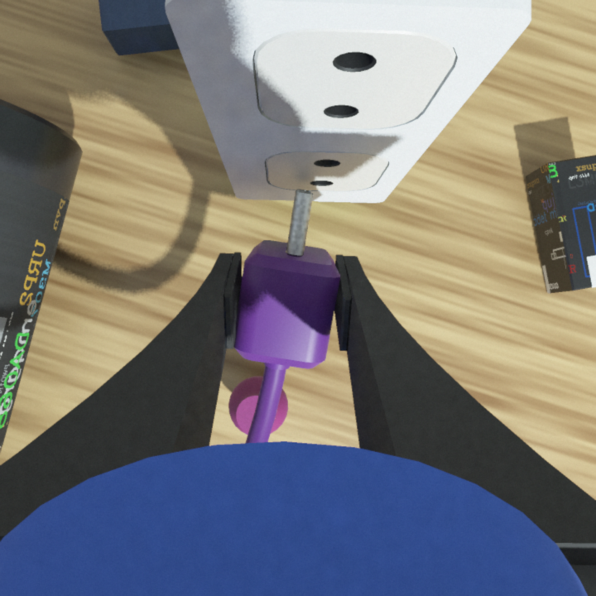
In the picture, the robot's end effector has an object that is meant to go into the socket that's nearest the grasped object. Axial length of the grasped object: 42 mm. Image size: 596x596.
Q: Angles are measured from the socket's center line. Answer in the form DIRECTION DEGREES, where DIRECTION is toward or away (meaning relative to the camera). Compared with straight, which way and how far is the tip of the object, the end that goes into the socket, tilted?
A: toward 14
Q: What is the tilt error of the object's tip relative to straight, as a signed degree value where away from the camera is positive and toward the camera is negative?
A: -14°
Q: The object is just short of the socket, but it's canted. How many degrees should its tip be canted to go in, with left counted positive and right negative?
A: +8°
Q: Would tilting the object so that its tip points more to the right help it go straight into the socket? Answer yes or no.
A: no
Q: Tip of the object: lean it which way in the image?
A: Left
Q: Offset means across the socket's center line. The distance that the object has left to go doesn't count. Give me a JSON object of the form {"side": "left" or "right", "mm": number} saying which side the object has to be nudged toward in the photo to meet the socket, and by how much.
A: {"side": "right", "mm": 5.0}
